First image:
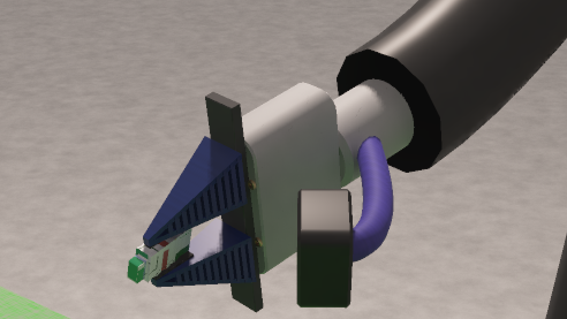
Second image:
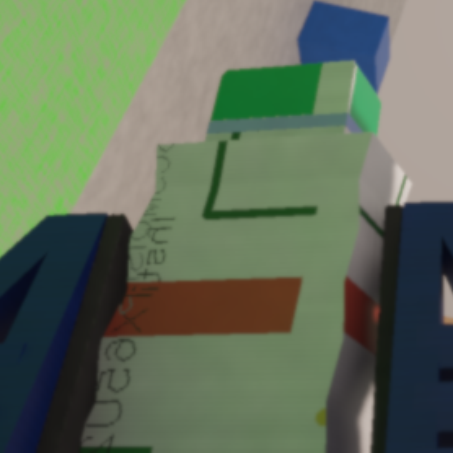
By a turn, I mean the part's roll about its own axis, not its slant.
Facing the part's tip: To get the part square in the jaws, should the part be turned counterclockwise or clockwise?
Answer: Counterclockwise
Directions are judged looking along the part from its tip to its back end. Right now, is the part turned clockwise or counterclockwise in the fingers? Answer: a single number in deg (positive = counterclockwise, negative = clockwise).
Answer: -13
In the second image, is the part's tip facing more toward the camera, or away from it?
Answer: Away
